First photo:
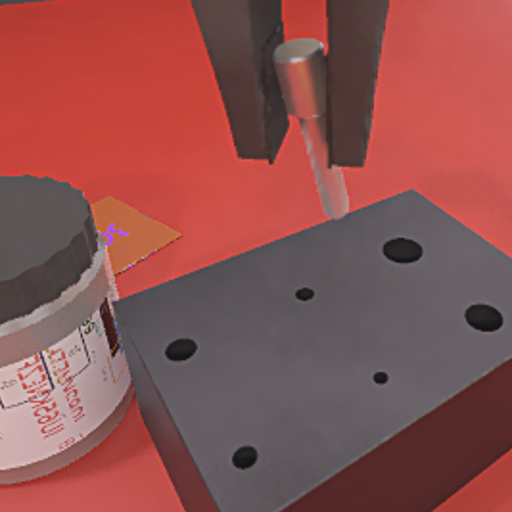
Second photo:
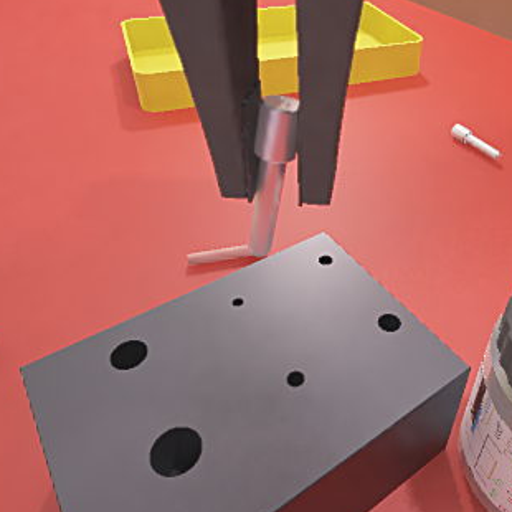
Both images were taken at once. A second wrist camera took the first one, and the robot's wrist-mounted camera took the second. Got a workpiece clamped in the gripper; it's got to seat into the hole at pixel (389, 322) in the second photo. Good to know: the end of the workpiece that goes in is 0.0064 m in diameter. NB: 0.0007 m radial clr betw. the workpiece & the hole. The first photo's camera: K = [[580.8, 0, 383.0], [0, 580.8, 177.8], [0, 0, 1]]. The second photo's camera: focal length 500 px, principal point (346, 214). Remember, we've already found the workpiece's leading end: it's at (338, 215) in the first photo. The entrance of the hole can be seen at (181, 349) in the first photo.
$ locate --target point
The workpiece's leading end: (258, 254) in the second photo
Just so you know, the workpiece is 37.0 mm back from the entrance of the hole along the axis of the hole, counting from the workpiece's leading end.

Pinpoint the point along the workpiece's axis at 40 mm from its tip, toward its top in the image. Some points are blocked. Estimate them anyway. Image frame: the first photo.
(300, 61)
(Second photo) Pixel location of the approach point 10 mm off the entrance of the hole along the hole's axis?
(392, 302)
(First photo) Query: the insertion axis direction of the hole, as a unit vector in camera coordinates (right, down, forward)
[-0.05, 0.86, 0.52]
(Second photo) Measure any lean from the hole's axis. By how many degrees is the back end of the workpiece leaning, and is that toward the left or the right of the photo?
11°, toward the right.
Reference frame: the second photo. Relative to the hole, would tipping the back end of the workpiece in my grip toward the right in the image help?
No
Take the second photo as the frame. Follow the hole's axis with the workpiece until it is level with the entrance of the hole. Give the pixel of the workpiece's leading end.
(266, 341)
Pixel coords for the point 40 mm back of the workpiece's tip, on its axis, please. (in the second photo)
(281, 114)
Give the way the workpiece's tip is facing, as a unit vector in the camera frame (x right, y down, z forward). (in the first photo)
[0.14, 0.79, 0.60]
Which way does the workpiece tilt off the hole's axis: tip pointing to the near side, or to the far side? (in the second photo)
near side
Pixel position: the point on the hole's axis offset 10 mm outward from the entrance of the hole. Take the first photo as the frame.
(175, 320)
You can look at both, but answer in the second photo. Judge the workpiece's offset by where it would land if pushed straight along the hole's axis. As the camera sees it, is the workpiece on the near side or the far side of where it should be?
the near side
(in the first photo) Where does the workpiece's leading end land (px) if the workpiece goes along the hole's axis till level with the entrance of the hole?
(337, 328)
